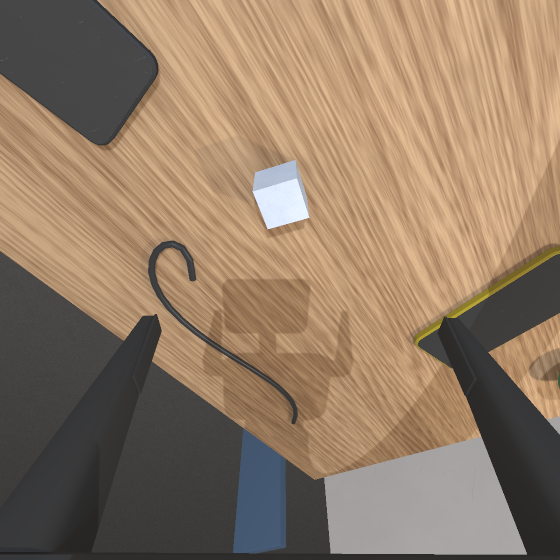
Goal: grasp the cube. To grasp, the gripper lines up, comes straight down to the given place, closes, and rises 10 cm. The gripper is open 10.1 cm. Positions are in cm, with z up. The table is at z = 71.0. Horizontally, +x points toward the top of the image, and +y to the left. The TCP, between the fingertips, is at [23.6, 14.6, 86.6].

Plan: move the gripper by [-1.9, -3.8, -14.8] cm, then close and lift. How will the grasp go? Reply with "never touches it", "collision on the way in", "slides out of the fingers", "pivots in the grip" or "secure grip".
collision on the way in
